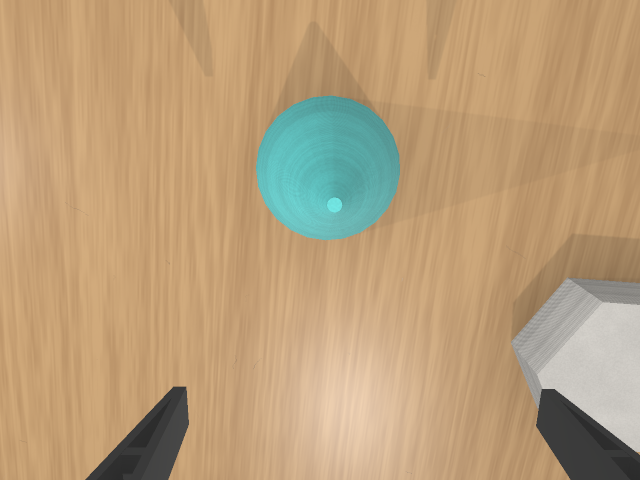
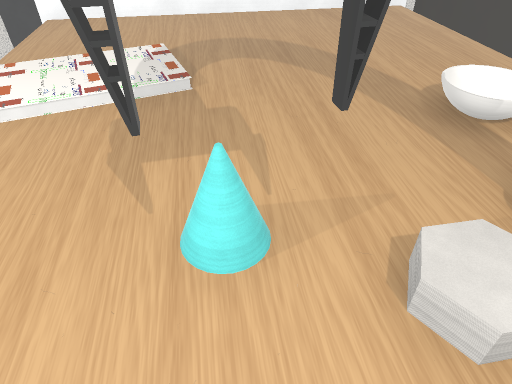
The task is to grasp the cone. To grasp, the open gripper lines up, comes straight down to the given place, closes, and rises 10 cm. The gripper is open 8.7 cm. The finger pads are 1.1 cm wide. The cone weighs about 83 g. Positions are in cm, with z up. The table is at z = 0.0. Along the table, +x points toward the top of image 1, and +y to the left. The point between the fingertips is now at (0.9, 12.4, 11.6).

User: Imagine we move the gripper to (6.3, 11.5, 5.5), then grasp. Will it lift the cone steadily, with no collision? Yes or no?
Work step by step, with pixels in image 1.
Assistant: Open fingertips: (249, 157) and (506, 160)
Their height above the table: 5.5 cm
Way in: clear.
The fingers overlap it by 1.3 cm from their tips.
They only catch its edge, so the first finger pushes it aside.
Answer: No

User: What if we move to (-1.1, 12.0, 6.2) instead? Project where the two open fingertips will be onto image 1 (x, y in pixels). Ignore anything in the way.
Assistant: (242, 364) and (480, 366)

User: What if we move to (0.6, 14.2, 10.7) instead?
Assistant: (130, 397) and (457, 399)

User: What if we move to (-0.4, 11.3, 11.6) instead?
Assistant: (236, 450) and (576, 451)

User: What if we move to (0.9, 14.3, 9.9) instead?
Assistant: (136, 370) and (447, 372)

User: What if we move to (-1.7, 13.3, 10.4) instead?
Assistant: (174, 460) and (479, 461)

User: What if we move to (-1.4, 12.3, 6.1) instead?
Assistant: (233, 372) and (470, 374)
